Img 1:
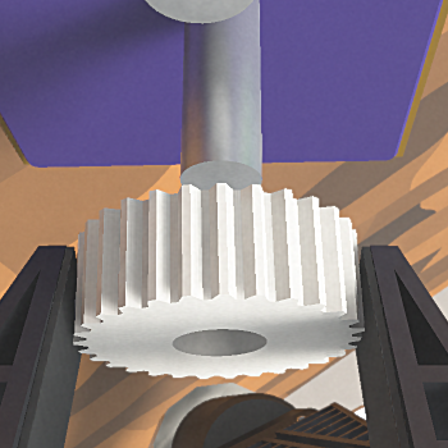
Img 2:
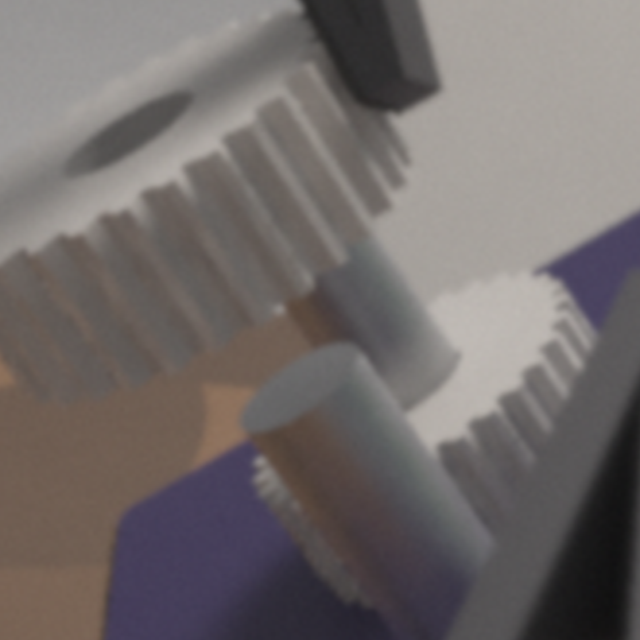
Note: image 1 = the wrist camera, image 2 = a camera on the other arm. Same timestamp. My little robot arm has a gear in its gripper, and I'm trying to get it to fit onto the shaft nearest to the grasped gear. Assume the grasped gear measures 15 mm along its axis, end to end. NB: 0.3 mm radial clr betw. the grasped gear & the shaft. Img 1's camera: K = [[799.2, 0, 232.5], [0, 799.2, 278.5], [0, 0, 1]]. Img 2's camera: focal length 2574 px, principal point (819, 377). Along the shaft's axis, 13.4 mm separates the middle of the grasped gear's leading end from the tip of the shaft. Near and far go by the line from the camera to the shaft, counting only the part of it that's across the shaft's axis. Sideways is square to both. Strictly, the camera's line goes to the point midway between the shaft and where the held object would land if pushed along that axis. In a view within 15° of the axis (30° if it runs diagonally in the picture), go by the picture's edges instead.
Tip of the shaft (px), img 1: (221, 180)
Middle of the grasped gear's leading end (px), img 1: (217, 247)
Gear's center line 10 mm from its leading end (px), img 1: (218, 309)
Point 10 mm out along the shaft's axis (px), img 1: (220, 236)
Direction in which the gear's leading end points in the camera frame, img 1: [-0.03, -0.93, 0.36]
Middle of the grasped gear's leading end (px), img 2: (217, 266)
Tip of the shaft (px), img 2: (298, 386)
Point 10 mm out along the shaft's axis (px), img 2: (240, 305)
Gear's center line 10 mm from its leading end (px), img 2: (159, 180)
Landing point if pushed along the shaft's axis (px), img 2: (295, 374)
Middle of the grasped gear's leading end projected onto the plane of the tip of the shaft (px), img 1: (218, 170)
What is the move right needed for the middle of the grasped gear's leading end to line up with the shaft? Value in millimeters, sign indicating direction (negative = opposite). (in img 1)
0
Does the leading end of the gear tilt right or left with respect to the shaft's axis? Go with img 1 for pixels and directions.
Left
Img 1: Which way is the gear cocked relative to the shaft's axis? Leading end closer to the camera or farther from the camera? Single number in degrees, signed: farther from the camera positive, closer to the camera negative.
0
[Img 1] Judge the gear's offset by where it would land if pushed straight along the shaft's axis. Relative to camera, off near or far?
Near
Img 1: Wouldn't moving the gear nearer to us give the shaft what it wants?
No
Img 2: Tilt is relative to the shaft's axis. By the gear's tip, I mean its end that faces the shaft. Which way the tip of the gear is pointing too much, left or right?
It points too much to the left.
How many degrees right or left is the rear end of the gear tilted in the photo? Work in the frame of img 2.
2° right.
